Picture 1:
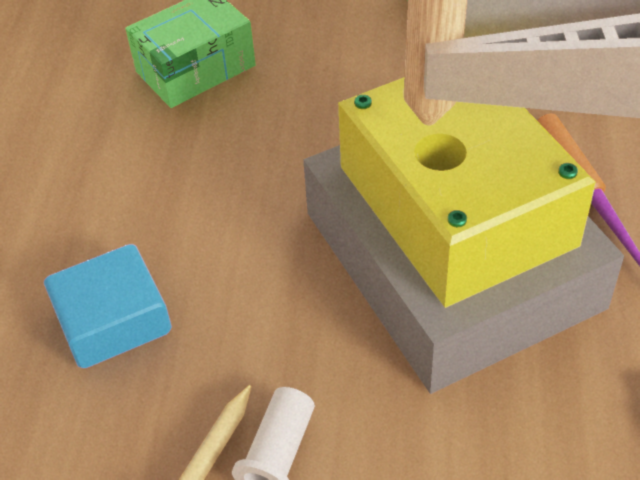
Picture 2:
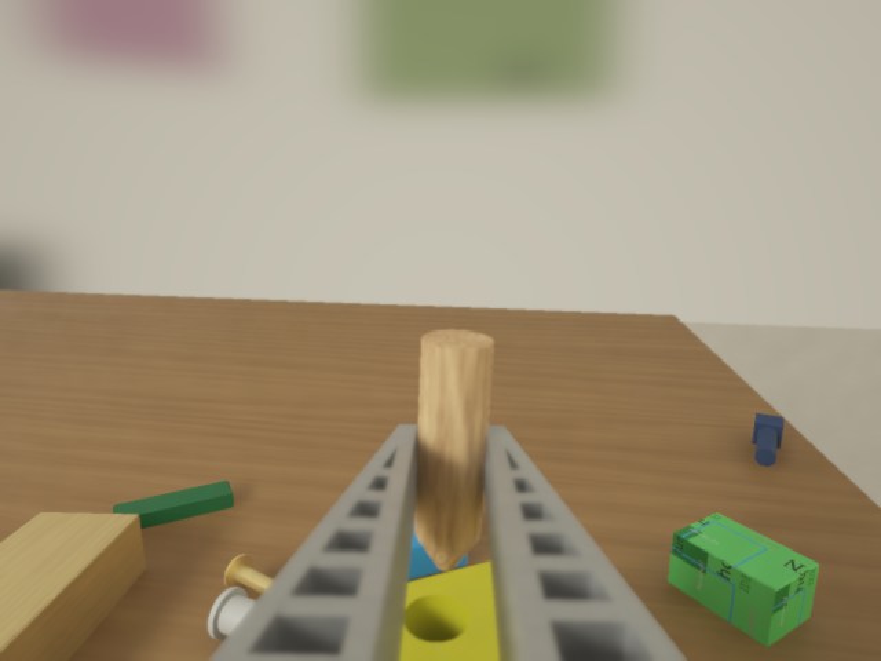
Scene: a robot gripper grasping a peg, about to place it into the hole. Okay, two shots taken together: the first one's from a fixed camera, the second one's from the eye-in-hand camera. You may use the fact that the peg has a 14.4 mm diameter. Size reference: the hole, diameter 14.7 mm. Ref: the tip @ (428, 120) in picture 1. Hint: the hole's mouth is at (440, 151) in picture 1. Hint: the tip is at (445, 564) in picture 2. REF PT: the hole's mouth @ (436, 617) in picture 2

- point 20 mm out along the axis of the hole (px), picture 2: (436, 536)
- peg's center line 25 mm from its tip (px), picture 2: (451, 462)
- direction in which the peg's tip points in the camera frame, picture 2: [-0.04, 0.97, 0.26]
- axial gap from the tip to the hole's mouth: 10.7 mm
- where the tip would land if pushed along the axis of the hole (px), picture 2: (445, 606)
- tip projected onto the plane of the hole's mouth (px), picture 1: (427, 147)

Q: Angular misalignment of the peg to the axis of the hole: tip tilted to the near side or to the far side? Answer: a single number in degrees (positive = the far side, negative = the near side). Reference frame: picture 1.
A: -2.5

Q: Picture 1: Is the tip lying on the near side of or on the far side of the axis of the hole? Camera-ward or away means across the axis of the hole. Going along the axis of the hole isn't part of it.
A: far side

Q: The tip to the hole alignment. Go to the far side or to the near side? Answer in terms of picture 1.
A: near side

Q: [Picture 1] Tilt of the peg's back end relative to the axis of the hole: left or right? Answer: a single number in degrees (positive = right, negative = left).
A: 1.1

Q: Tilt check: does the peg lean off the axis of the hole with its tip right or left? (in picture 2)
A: left

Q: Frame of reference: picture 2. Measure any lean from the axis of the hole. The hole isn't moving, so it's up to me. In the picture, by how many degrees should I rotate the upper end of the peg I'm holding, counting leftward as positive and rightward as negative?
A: 2.3°
